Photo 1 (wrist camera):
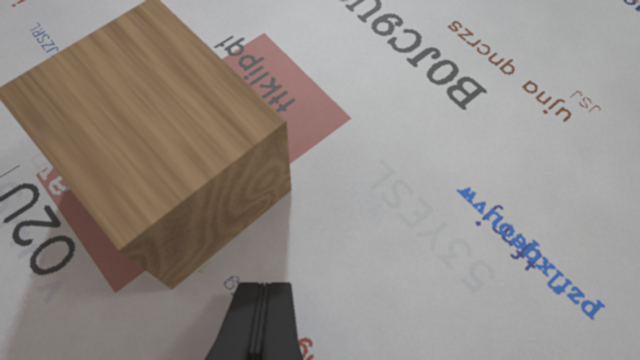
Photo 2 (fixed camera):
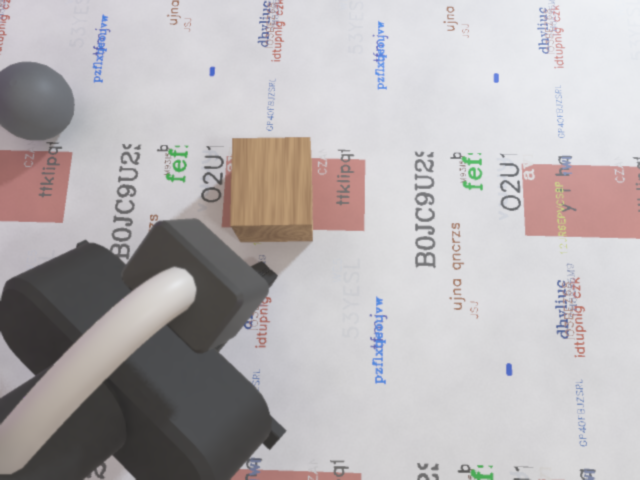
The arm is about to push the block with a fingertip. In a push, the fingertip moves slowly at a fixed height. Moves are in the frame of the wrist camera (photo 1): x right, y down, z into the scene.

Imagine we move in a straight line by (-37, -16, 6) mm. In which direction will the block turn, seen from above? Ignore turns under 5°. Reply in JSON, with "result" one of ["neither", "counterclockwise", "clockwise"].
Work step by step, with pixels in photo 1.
The push goes from (265, 299) to (124, 228).
In photo 1, it goes mostly left.
The center of mass is at (163, 147). Projected to the push's height, it's at (174, 166).
The push's line passes below the center of mass.
Pushing left, below the center of mass, turns it clockwise.
Answer: {"result": "clockwise"}

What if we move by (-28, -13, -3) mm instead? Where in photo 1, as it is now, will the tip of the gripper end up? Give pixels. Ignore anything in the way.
(144, 244)
